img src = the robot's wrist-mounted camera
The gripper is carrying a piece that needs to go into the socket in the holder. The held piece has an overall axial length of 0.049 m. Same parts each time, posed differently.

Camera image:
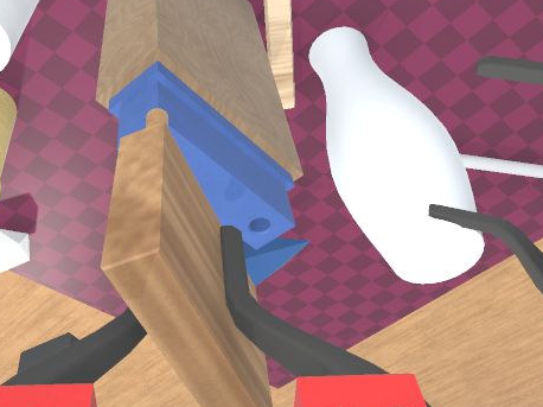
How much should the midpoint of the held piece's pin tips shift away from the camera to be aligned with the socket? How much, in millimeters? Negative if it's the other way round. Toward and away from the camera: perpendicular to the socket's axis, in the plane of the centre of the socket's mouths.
7
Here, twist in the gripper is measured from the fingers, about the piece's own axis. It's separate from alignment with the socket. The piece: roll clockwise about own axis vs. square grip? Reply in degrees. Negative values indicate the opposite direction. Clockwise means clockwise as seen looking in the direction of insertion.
-22
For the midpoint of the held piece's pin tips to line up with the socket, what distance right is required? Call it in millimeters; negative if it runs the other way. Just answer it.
5
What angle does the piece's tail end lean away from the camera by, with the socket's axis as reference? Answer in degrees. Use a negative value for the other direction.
-7
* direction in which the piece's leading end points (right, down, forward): [-0.02, -0.49, 0.87]

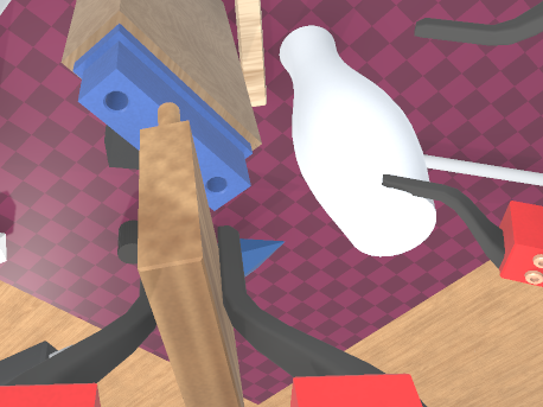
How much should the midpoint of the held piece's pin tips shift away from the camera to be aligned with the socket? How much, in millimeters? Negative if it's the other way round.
3
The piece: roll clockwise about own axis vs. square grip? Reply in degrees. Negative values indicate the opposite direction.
-9
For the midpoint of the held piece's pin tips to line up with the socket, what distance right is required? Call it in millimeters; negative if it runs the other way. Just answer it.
-3
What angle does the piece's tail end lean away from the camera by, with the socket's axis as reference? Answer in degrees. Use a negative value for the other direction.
0
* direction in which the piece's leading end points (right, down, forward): [-0.06, -0.54, 0.84]

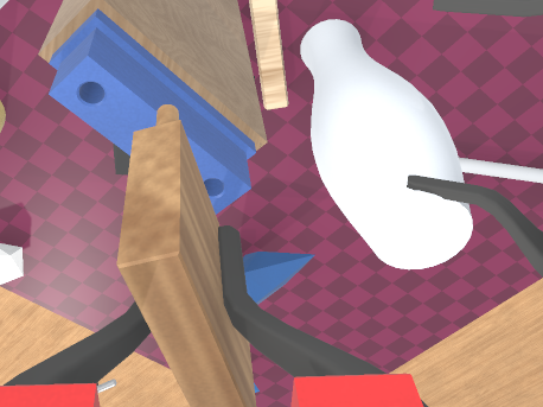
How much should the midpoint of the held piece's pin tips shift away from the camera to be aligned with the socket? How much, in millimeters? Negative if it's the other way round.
-8
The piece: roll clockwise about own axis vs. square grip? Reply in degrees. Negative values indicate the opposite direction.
-15
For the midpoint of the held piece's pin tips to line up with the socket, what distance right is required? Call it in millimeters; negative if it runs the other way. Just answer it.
-9
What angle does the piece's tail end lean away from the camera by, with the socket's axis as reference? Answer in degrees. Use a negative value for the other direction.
0
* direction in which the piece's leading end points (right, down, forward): [-0.01, -0.52, 0.86]

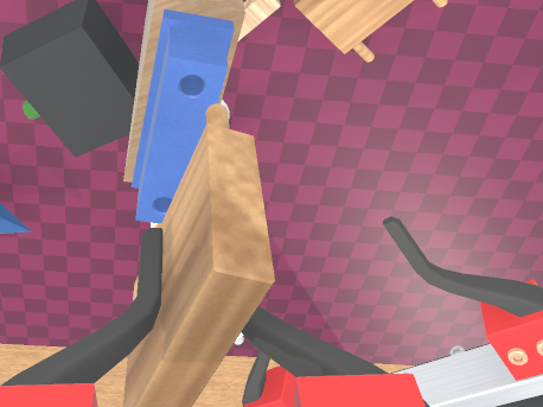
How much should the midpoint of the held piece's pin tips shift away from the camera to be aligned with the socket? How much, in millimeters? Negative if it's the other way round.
-1
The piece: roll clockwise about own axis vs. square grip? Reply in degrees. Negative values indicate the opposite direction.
20
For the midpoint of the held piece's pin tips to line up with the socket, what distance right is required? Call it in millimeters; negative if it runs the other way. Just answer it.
-3
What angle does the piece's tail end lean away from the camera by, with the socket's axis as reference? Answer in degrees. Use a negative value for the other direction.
0
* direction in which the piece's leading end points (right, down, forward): [0.00, -0.56, 0.83]

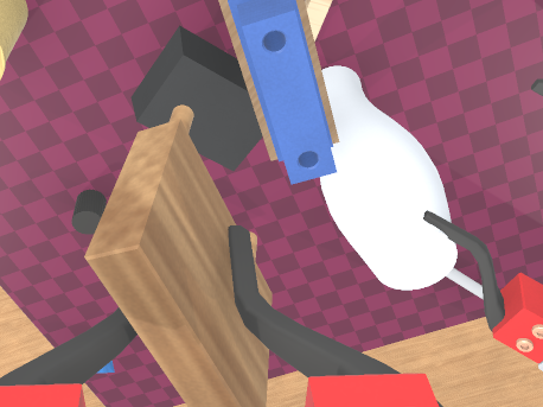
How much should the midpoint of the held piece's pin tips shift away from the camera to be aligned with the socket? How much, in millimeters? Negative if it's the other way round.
-2
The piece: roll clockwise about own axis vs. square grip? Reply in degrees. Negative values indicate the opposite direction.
-24
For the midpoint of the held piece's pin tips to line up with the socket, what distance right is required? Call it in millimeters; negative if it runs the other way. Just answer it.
23
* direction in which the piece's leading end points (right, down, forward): [0.16, -0.50, 0.85]

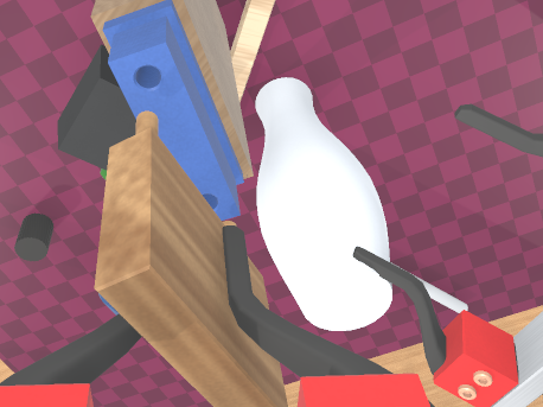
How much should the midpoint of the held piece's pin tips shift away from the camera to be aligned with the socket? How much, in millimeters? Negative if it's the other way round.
-7
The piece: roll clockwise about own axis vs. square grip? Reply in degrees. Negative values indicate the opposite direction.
-28
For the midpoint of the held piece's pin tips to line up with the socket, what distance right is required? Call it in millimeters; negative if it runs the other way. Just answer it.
-2
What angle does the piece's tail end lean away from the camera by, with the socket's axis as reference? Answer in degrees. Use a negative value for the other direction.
2
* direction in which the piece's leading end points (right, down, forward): [-0.05, -0.53, 0.84]

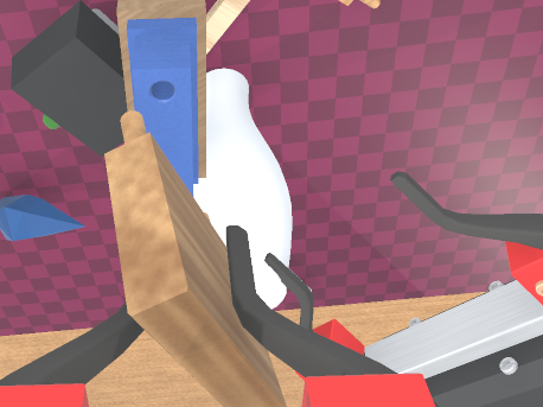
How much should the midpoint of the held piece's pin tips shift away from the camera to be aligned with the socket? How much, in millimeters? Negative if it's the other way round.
6
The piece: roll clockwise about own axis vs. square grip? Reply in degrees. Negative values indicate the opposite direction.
-22
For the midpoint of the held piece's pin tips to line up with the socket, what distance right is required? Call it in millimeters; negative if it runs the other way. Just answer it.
0
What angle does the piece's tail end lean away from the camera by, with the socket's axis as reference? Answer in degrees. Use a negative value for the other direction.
-1
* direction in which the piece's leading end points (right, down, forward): [-0.21, -0.59, 0.77]

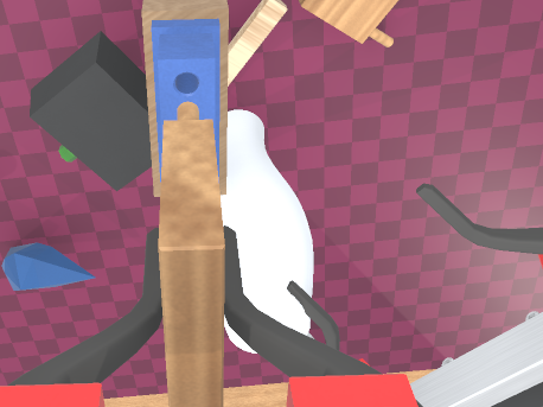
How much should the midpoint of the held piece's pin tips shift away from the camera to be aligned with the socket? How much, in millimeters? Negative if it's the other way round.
0
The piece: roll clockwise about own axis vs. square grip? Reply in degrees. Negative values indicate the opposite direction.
0
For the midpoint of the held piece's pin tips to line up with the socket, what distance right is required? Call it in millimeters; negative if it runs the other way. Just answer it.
0
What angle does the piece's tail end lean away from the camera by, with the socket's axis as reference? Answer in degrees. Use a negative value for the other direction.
0
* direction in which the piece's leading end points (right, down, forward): [-0.02, -0.49, 0.87]
